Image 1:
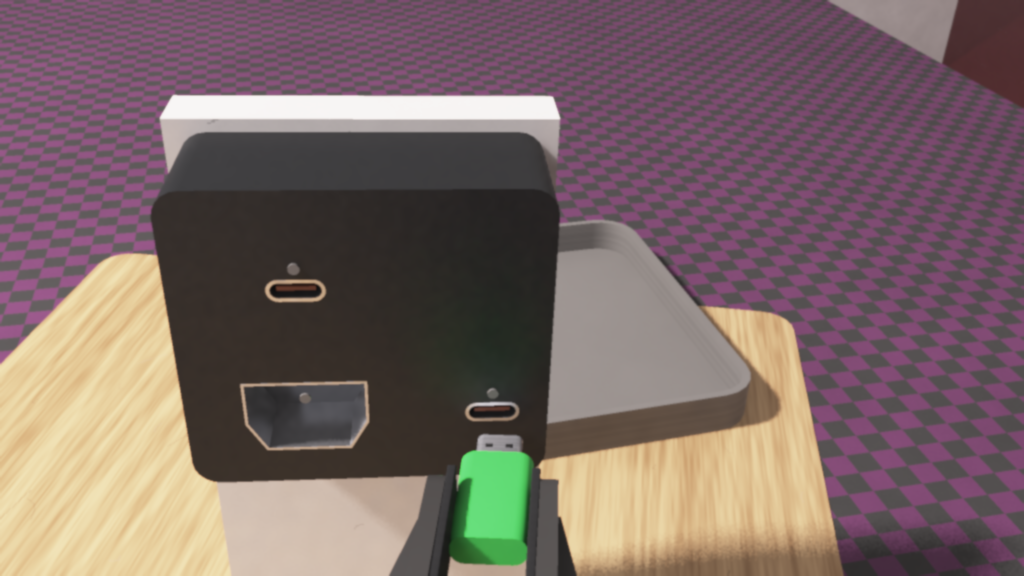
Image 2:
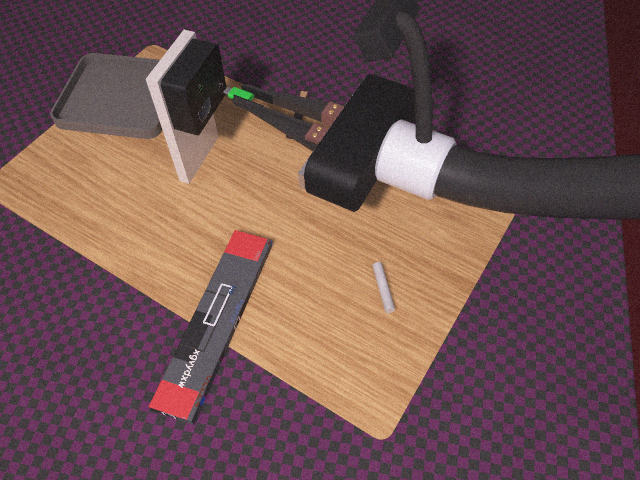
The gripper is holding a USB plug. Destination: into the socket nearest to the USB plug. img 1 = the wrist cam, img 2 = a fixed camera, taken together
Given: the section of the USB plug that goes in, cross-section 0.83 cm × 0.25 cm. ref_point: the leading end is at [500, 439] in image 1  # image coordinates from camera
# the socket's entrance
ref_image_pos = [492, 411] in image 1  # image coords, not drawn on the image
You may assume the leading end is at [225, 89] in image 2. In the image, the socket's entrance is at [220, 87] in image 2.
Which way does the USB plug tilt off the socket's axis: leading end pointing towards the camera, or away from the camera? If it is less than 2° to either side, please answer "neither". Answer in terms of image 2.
away

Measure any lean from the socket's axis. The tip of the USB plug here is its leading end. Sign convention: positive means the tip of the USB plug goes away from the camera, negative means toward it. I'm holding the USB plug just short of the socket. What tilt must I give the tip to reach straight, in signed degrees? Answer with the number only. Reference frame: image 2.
-6

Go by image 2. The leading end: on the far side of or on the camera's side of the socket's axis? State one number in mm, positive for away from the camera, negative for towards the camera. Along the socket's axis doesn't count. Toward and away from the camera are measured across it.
3

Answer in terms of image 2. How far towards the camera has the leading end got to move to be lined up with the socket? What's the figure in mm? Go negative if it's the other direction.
3

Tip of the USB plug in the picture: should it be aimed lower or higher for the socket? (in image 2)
lower

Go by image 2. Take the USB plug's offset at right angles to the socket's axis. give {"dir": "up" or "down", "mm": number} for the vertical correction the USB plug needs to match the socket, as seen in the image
{"dir": "up", "mm": 1}

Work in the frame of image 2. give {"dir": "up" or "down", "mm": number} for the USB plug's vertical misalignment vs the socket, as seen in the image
{"dir": "down", "mm": 1}

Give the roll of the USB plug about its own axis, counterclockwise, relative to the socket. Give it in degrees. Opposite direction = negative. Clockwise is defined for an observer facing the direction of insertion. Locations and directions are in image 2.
2

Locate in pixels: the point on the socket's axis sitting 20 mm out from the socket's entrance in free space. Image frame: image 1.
[500, 483]

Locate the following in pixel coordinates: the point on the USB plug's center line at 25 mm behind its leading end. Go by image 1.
[490, 534]

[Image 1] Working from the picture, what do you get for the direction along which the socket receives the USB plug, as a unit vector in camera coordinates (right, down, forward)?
[-0.09, -0.52, 0.85]

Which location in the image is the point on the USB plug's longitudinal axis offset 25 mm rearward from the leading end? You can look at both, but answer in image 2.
[246, 97]

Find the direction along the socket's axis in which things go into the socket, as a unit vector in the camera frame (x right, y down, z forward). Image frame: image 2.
[-0.94, -0.29, 0.20]

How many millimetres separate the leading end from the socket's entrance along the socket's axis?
4 mm

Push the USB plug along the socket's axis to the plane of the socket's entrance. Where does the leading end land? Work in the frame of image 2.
[221, 88]

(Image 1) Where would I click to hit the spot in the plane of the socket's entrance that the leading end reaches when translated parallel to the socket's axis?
[498, 426]

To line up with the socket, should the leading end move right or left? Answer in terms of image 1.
left

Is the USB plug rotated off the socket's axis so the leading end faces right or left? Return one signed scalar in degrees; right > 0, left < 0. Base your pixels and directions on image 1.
8

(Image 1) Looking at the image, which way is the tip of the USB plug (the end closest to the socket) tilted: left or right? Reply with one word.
right
